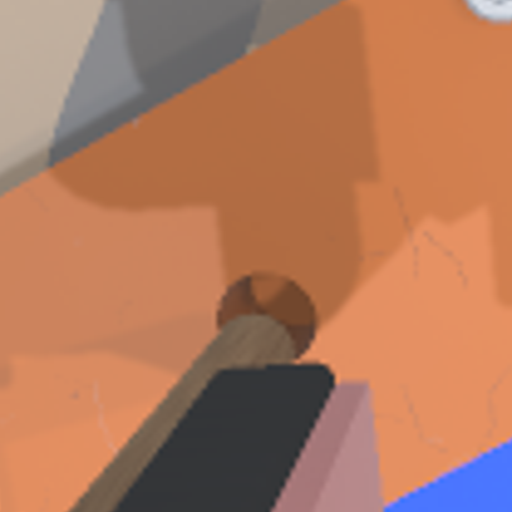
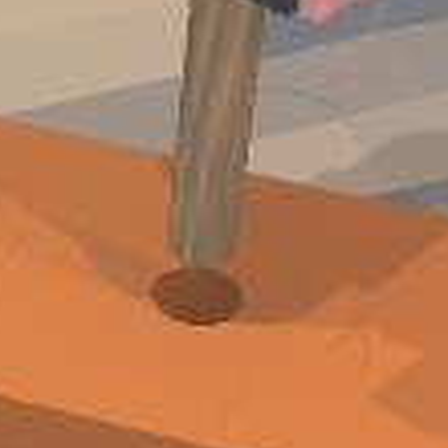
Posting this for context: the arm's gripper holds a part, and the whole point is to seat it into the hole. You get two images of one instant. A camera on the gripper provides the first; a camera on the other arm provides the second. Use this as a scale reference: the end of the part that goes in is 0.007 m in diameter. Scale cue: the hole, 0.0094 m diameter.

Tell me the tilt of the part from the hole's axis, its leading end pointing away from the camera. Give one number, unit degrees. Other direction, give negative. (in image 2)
0
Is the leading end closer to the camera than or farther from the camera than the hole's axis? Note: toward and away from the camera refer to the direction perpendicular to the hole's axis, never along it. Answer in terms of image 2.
closer
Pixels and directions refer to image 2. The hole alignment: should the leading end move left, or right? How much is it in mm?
0 mm
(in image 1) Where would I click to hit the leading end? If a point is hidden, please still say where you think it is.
(256, 350)
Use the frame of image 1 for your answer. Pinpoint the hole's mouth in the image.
(267, 321)
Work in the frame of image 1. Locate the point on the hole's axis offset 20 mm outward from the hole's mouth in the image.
(215, 390)
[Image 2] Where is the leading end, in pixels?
(201, 248)
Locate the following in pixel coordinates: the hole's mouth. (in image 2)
(197, 295)
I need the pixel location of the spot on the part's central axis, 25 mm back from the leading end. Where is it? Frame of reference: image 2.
(223, 41)
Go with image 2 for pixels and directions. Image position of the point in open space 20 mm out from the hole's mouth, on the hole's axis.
(214, 138)
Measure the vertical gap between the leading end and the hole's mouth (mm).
7 mm
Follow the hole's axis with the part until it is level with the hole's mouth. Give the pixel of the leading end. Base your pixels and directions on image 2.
(195, 300)
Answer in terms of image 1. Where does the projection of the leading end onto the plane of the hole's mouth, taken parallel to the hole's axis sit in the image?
(271, 328)
